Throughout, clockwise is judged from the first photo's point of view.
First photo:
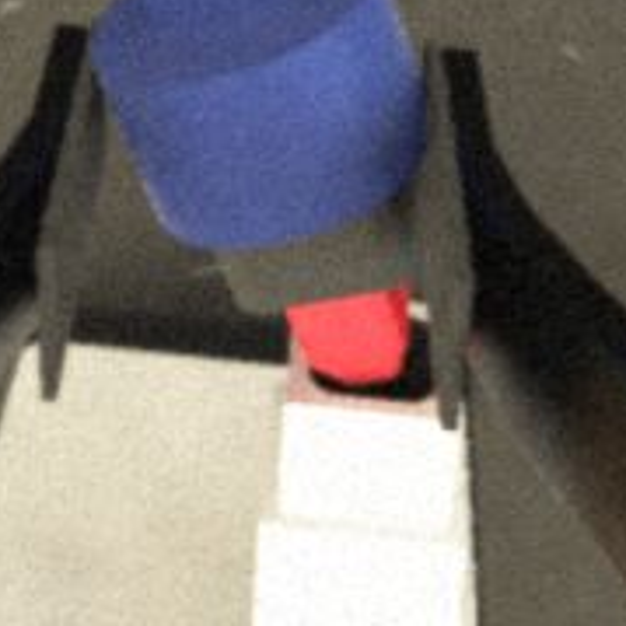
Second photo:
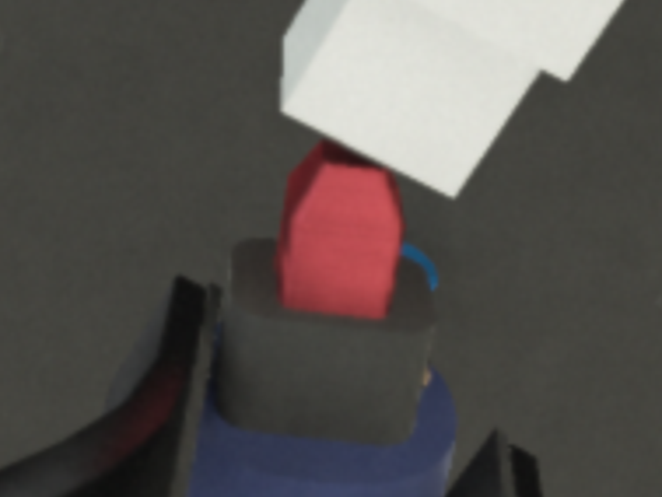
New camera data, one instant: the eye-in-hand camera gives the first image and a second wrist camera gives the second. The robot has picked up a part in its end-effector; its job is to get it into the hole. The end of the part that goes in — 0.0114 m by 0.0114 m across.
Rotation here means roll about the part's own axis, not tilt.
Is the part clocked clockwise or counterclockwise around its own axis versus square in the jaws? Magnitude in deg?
clockwise, 5 degrees
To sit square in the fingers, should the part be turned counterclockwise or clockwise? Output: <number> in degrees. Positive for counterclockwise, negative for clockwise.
5
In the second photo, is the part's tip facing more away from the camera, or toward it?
toward
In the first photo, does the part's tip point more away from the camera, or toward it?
away
